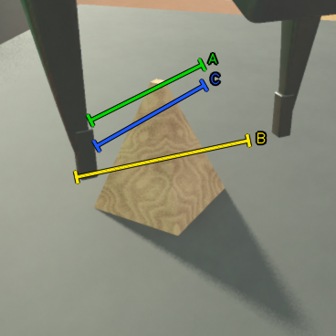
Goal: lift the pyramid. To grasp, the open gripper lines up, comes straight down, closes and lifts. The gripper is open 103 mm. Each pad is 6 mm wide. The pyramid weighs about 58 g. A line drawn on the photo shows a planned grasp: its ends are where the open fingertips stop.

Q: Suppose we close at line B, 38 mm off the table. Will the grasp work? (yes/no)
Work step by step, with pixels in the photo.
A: Open fingertips: (76, 177) and (248, 140)
Way in: clear.
The fingers overlap it by 13 mm from their tips.
They meet a corner or a slope.
That's too steep for friction to hold.
Answer: no
